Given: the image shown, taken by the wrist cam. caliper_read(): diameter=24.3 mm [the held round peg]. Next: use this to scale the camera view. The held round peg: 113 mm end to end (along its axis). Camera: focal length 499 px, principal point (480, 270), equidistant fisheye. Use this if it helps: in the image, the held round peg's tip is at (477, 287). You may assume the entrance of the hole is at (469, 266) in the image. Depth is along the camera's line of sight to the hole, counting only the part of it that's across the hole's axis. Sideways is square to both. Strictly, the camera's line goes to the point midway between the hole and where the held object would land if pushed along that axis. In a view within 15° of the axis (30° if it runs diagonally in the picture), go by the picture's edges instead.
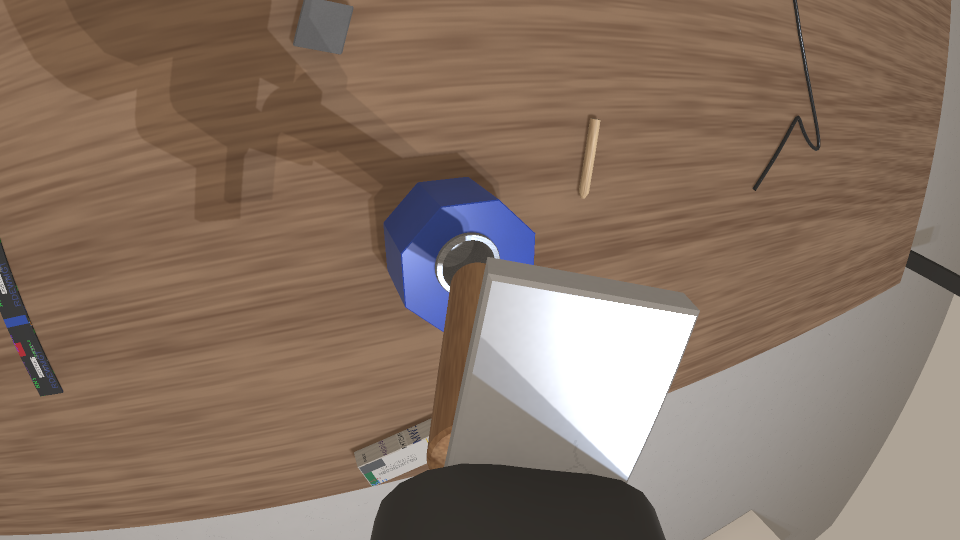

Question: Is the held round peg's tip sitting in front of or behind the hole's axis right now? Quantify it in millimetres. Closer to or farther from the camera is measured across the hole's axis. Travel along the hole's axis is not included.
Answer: in front, 7 mm

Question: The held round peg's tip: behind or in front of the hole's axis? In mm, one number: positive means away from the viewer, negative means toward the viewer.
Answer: -7

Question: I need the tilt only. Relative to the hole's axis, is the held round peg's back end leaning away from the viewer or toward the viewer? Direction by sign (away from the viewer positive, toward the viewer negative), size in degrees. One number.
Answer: -17

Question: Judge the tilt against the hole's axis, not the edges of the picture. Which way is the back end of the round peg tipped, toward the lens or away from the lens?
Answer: Toward the lens

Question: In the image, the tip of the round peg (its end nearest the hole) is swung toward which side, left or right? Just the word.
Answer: right

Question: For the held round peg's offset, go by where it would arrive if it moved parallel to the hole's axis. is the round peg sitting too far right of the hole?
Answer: no

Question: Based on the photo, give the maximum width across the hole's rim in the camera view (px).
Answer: 56 px

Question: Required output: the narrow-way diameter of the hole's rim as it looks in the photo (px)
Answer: 47 px

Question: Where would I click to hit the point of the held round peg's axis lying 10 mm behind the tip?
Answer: (477, 296)

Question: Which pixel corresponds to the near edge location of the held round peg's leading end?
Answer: (463, 268)

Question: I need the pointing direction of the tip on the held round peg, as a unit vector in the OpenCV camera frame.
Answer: [0.00, -0.35, 0.94]

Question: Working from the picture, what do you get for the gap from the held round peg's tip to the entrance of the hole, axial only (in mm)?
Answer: 30 mm

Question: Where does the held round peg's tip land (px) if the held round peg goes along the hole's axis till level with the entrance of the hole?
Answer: (455, 260)
